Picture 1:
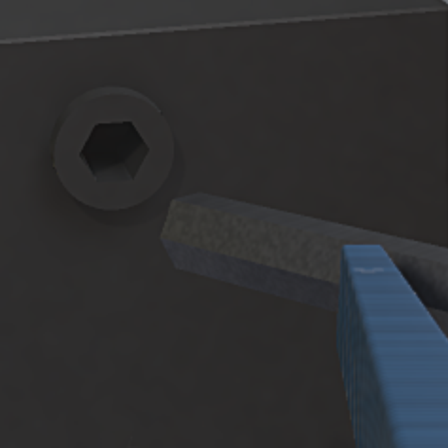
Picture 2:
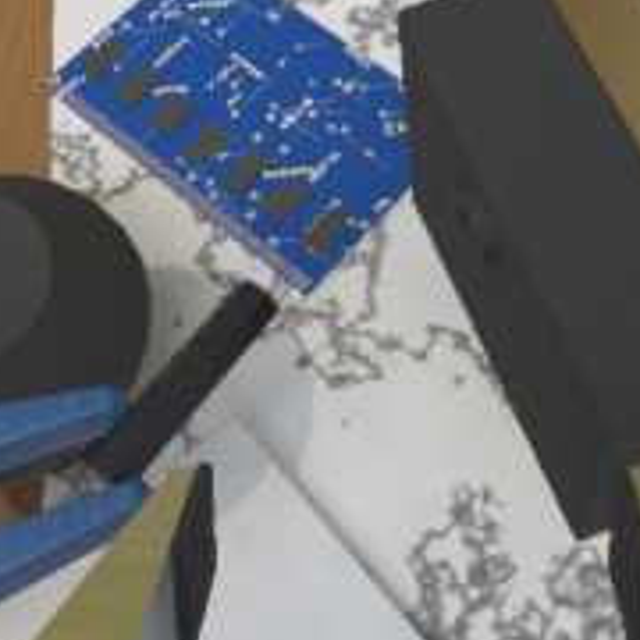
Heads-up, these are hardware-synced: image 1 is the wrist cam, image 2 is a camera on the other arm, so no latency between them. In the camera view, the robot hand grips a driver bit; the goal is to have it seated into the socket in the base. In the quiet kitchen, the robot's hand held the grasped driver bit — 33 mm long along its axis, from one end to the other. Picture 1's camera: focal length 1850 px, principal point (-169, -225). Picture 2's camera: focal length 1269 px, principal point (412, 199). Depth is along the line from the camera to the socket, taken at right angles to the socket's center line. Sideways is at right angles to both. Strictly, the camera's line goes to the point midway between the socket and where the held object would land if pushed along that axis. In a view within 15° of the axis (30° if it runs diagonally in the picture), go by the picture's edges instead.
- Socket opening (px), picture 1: (114, 152)
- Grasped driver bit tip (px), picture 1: (184, 229)
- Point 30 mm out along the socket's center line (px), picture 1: (180, 269)
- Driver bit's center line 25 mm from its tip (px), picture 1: (410, 285)
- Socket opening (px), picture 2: (465, 226)
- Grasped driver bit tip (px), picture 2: (260, 294)
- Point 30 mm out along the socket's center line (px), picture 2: (271, 303)
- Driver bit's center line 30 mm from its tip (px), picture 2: (114, 464)
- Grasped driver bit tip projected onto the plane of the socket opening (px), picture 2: (466, 213)
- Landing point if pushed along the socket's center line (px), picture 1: (114, 113)
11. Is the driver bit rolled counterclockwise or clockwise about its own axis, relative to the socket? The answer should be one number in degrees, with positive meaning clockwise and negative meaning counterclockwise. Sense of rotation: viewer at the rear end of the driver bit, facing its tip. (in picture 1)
3.4
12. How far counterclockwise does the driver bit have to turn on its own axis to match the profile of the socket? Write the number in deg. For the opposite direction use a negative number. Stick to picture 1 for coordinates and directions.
3.4
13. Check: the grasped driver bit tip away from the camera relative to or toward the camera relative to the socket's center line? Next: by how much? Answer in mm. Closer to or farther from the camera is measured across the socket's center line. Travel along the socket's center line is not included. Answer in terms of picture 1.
Toward, 3.9 mm
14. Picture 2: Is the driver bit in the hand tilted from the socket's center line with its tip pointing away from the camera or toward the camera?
Away
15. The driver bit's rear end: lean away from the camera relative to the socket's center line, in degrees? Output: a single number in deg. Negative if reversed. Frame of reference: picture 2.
-22.4
